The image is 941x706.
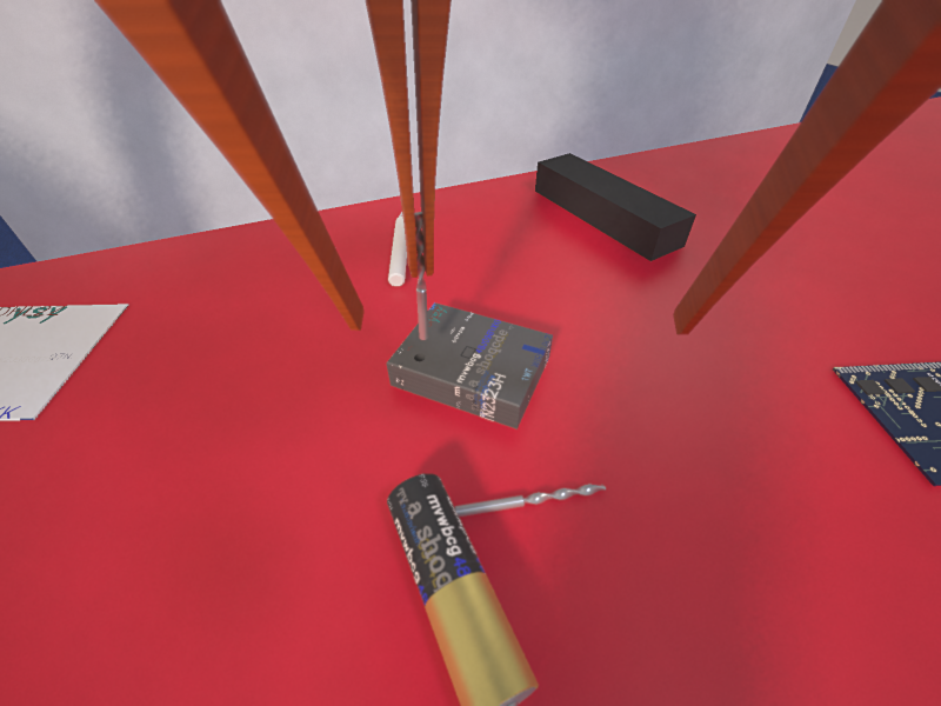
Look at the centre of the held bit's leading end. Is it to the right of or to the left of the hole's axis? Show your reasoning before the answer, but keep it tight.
Leading end at [423, 337], hole at [419, 357]
Gap along the axis ≈ 11.7 mm
Pushed straight in, it lands at [426, 356]
Its miss has a component of 6.2 px to the right
Scale that way ≈ 2.18 px/mm
Offset = 6.2 / 2.18 = 2.8 mm
Final answer: right

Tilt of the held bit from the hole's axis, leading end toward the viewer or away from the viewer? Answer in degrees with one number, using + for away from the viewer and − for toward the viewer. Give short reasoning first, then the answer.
If it were straight, the held bit would be seen about 48° from end-on
It's seen about 49° from end-on
Its tail end leans 49 - 48 = 1° away from the viewer, so its leading end points toward the viewer
Final answer: -1

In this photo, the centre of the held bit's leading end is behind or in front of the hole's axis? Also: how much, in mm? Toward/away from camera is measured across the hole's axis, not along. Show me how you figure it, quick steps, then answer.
Leading end at [423, 337], hole at [419, 357]
Gap along the axis ≈ 11.7 mm
Pushed straight in, it lands at [426, 356]
Its miss has a component of 0.4 px away from the viewer
Scale that way ≈ 1.53 px/mm
Offset = 0.4 / 1.53 = 0.3 mm
Final answer: behind, 0.3 mm

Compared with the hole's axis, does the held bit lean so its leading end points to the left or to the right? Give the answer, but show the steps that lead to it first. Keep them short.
Leading end at [423, 337]
50 mm back along its center line: [418, 235]
If it were straight, that would be at [412, 236]
The difference has a component of 6.1 px to the right
At about 2.74 px/mm, that's 6.1 / 2.74 = 2.2 mm
Its tail end leans asin(2.2 / 50) = 3° that way, so its leading end points to the left
Final answer: left
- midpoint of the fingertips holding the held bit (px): [420, 271]
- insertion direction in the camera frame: [0.01, 0.71, 0.70]
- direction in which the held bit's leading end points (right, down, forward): [-0.03, 0.73, 0.68]
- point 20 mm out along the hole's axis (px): [415, 324]
